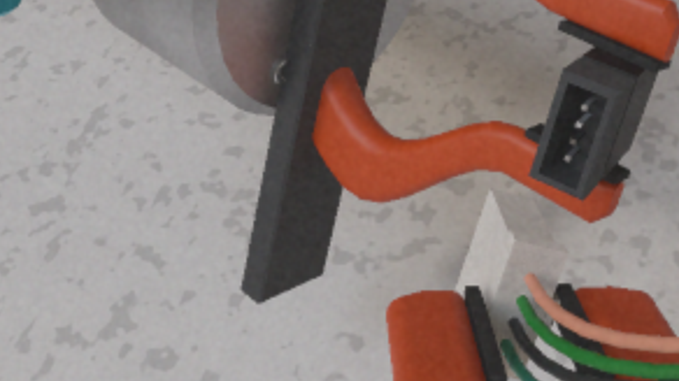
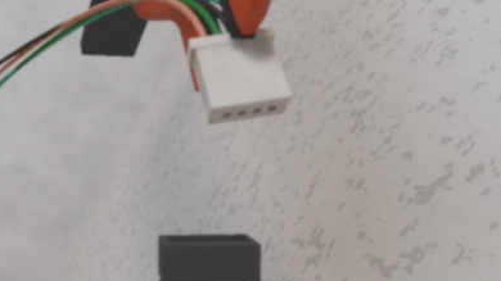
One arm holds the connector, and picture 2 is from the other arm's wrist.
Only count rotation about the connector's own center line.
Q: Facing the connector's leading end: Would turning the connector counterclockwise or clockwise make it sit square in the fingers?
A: Clockwise
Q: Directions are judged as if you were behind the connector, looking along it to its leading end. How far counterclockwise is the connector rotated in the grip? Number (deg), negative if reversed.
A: -16
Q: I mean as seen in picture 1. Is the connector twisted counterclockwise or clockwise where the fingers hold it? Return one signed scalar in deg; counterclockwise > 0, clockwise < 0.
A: -16
